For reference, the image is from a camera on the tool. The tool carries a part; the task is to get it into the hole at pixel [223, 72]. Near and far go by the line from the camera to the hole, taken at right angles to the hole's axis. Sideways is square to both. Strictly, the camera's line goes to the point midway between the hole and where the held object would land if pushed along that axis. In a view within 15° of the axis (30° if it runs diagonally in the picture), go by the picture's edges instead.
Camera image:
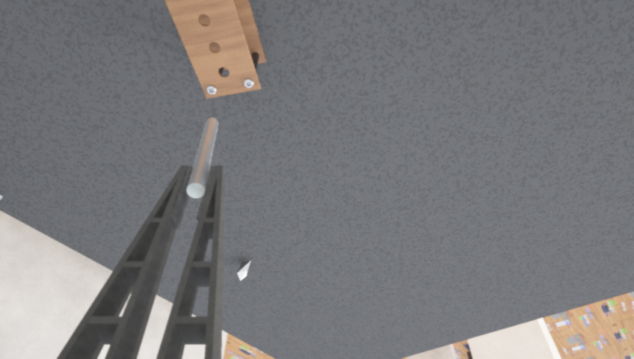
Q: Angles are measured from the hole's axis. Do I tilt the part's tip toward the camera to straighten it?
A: Yes.

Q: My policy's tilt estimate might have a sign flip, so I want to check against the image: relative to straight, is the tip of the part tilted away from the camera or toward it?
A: The tip is tilted away from the camera.

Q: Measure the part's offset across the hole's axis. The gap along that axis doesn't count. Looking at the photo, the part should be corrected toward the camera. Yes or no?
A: Yes

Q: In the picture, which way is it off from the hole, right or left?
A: right

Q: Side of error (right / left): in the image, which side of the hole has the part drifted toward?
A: Right
